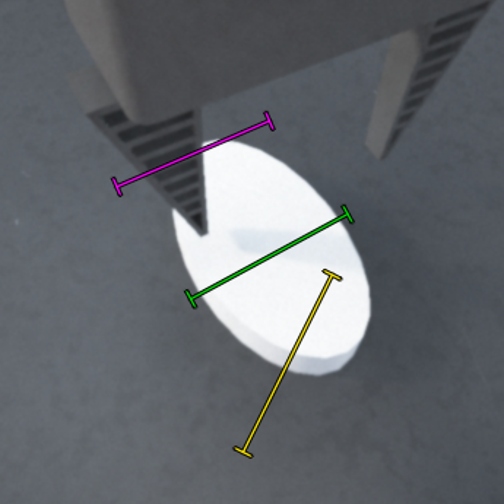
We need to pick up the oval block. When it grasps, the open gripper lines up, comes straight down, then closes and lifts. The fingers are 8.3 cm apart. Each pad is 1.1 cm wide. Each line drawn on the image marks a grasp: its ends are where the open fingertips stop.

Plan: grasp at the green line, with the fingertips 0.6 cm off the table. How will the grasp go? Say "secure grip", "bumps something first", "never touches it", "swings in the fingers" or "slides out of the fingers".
secure grip
